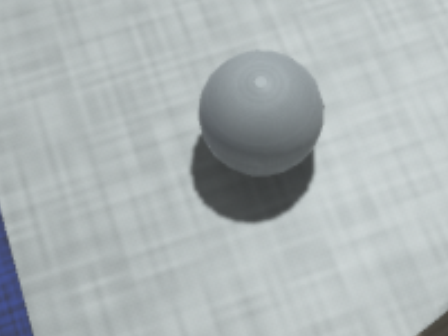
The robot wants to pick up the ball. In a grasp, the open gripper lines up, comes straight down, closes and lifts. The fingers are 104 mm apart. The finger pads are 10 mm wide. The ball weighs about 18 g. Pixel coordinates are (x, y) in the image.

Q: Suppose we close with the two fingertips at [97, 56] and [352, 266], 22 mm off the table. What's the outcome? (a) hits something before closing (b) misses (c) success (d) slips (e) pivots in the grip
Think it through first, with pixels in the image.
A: Way in: clear.
The fingers overlap it by 9 mm from their tips.
They meet a corner or a slope.
That's too steep for friction to hold.
Answer: d
